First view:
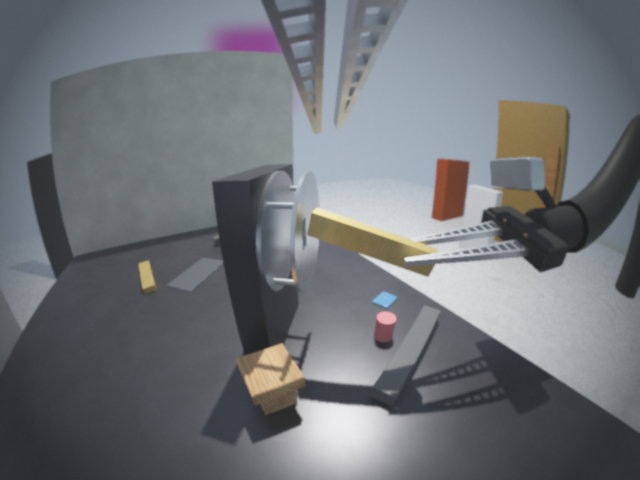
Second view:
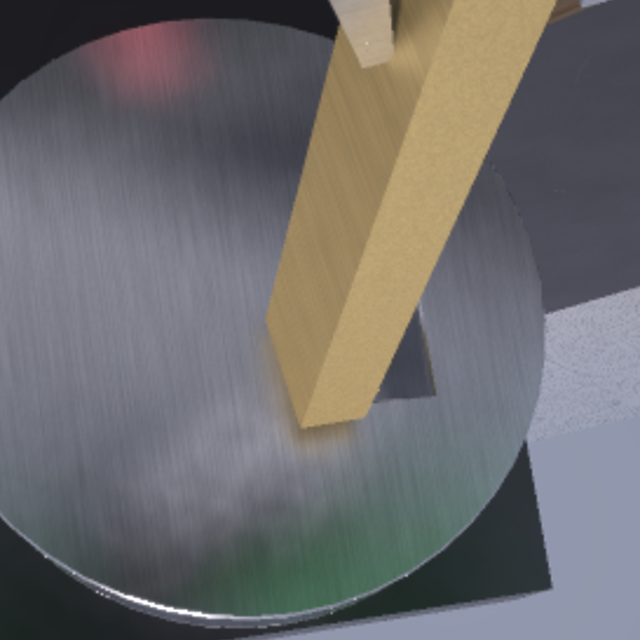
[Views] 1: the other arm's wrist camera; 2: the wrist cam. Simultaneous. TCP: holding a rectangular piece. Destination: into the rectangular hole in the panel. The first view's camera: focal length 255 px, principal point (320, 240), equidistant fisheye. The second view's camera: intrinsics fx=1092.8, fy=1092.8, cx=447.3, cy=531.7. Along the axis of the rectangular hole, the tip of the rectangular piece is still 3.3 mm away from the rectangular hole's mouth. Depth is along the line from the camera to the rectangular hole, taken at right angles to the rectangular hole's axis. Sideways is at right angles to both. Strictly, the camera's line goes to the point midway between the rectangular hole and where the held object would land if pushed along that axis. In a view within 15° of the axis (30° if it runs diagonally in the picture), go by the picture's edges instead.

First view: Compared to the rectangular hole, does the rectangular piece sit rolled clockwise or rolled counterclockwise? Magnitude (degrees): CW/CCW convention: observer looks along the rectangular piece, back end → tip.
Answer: Counterclockwise, 5.9°
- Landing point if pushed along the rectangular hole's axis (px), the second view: (312, 375)
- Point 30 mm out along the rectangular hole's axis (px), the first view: (340, 236)
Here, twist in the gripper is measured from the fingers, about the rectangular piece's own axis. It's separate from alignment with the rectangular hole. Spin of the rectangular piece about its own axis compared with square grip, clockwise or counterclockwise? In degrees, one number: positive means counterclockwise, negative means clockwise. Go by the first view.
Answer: 3.8
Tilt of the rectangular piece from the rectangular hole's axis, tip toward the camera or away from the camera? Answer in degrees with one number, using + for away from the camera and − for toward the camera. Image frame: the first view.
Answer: 2.1
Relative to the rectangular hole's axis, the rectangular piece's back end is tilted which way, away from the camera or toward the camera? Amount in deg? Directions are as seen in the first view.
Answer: Toward, 2.1°
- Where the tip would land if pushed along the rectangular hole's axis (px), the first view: (307, 221)
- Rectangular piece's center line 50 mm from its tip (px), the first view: (366, 239)
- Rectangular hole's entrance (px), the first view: (304, 234)
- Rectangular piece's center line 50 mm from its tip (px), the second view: (379, 182)
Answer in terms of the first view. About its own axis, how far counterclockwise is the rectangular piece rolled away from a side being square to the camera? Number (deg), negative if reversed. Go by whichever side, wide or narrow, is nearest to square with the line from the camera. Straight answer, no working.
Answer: 27.4
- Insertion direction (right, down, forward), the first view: [-0.99, -0.05, 0.15]
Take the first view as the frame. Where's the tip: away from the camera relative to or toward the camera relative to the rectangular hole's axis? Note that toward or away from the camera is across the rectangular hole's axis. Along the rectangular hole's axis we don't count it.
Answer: Away
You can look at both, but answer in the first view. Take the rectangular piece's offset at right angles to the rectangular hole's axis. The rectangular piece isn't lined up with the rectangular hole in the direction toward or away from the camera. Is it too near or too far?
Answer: Too far
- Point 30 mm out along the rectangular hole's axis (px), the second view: (413, 271)
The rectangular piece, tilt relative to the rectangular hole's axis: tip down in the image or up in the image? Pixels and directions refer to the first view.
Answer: Up
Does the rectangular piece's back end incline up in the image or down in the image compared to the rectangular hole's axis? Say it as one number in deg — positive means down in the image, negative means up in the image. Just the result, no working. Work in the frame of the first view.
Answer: 15.7
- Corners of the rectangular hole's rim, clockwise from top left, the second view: (332, 268), (411, 262), (433, 393), (353, 402)
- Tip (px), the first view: (311, 221)
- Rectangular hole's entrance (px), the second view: (383, 331)
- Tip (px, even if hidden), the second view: (314, 370)
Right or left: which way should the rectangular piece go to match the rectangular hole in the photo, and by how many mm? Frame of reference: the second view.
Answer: Right, 8.6 mm
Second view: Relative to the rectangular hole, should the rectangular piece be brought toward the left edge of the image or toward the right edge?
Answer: It should be brought toward the right edge.
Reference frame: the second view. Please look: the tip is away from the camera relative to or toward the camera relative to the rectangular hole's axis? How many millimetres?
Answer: Toward, 13.3 mm
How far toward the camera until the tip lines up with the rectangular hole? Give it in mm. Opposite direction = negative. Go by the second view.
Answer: -13.3
